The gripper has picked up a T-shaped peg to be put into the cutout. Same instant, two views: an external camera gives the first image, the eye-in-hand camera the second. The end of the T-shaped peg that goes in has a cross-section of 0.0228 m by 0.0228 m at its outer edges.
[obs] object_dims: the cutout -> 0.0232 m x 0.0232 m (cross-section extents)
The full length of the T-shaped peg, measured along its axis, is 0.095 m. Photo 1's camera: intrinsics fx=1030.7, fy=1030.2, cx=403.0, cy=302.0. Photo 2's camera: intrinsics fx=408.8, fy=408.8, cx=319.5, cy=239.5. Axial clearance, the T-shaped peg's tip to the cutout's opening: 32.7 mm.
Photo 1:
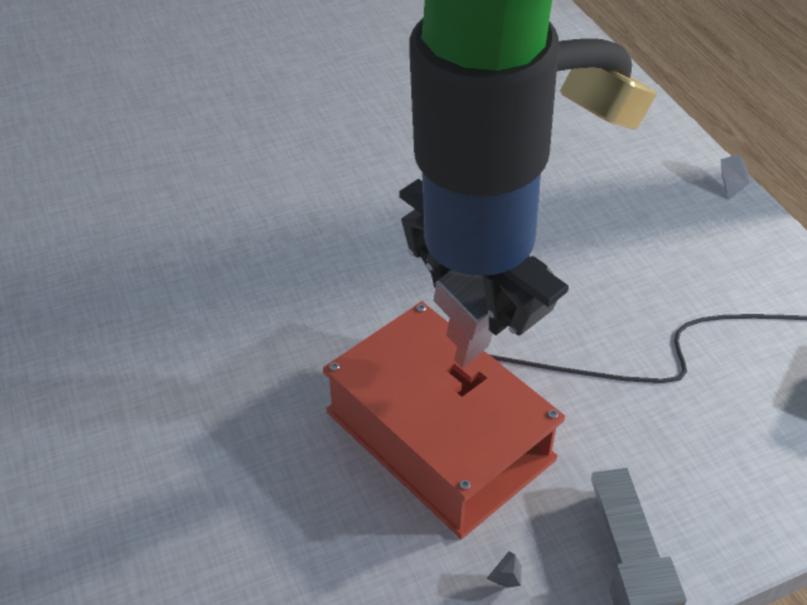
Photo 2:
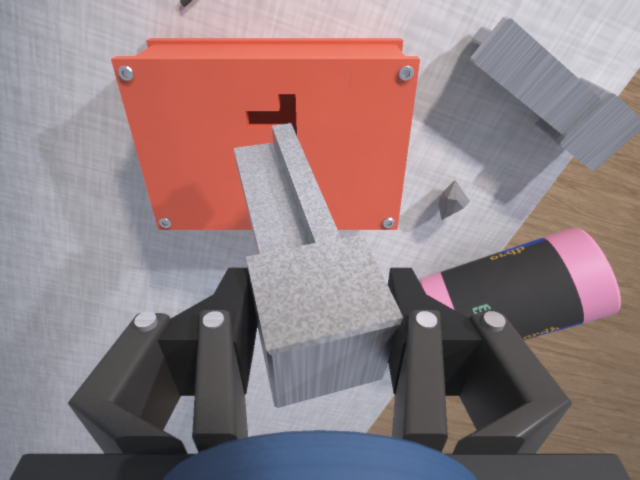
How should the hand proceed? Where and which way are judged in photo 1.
Swing the T-shaped peg's rear end 4° left and 20° farther from the camera, pivoting on its leading end. Shift the T-shaped peg 1.0 mm right and 0.8 mm farther from the camera. Then slide it straight in.
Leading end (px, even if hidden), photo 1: (462, 344)
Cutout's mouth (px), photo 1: (462, 377)
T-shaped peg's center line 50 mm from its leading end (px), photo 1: (470, 314)
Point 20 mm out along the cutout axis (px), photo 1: (463, 357)
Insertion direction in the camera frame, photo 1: [0.00, 0.68, 0.73]
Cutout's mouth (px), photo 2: (271, 119)
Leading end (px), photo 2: (263, 150)
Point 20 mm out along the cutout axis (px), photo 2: (266, 135)
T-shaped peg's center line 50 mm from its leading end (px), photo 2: (292, 239)
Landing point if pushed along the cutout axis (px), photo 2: (271, 122)
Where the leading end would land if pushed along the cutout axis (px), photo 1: (460, 377)
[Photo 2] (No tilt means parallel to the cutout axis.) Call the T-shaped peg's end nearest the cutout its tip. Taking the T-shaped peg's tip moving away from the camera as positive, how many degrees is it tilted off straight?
-6°
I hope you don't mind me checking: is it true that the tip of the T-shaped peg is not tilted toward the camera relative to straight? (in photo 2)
No
